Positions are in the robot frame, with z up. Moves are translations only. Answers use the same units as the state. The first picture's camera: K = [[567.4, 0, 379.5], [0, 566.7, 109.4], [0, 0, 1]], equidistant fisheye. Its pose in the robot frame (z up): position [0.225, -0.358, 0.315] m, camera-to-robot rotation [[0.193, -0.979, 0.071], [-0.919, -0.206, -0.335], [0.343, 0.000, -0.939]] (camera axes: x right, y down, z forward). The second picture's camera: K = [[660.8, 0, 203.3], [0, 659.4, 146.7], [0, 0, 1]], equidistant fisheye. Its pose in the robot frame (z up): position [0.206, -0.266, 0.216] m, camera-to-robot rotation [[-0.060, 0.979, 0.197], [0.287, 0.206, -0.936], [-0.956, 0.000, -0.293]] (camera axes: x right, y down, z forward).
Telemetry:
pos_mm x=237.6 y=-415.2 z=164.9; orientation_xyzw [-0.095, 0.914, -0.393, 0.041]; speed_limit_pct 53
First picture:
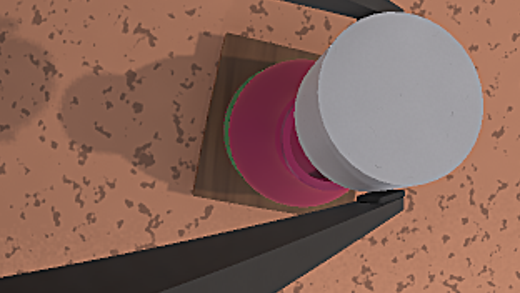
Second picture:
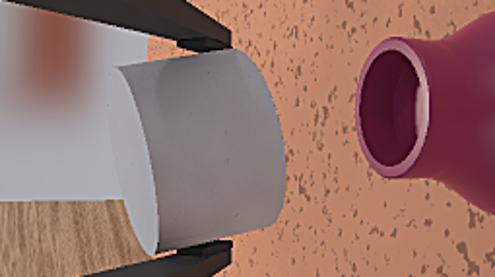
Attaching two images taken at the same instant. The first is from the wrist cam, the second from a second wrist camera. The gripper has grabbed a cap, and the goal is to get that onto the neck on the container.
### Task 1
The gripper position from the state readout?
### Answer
x=237.6 y=-415.2 z=164.9
